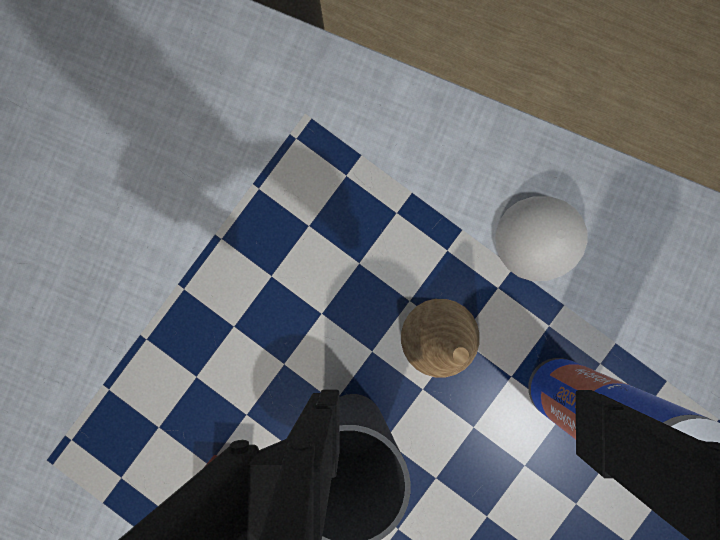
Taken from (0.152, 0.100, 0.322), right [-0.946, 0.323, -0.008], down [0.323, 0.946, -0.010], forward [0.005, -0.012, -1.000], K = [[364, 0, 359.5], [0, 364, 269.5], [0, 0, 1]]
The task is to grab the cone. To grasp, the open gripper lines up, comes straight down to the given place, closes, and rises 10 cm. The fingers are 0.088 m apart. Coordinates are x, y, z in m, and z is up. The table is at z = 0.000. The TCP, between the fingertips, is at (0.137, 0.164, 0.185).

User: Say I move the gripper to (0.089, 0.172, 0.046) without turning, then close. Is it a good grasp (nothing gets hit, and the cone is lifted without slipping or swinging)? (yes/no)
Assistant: yes

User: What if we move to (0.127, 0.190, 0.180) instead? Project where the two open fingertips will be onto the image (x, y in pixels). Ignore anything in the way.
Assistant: (385, 472) and (613, 473)

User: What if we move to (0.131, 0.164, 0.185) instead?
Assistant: (353, 417) and (589, 417)

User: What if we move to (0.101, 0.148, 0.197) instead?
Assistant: (421, 360) and (680, 360)

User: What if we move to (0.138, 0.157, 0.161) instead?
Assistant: (334, 386) and (535, 386)
